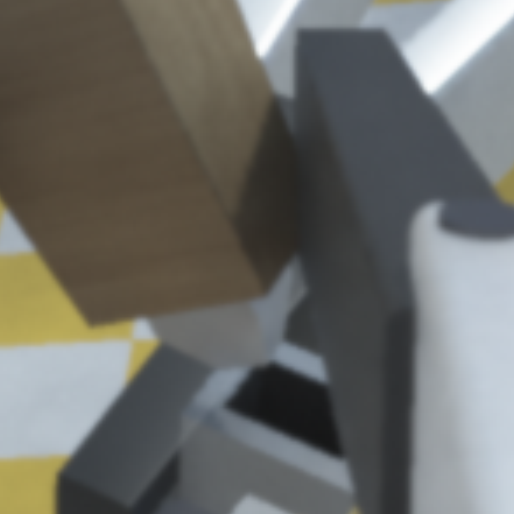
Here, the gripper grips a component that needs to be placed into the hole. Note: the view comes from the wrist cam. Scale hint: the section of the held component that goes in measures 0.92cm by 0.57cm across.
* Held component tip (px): [251, 356]
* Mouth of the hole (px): [300, 406]
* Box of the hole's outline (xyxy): [220, 354, 379, 461]
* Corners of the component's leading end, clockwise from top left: [236, 349], [282, 341], [267, 364], [221, 371]
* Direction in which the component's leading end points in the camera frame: [0.46, 0.87, 0.17]
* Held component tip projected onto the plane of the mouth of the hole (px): [249, 395]
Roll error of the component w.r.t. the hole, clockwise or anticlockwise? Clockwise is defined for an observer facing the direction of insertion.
Anticlockwise
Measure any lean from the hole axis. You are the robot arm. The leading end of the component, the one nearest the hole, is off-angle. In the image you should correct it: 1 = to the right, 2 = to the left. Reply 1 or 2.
2
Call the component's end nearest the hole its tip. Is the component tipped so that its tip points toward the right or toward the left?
Its tip points toward the right.
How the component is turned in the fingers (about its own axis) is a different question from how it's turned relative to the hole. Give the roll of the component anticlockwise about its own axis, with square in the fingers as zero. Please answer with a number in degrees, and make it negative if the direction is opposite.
-31
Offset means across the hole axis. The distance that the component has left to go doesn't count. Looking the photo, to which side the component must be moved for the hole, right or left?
Right
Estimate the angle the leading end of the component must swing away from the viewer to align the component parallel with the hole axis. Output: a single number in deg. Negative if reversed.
15
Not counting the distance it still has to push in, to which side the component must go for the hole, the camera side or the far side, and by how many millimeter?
To the camera side, 0.6 mm.
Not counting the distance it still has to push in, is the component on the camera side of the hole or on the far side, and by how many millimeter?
On the far side, 0.6 mm.
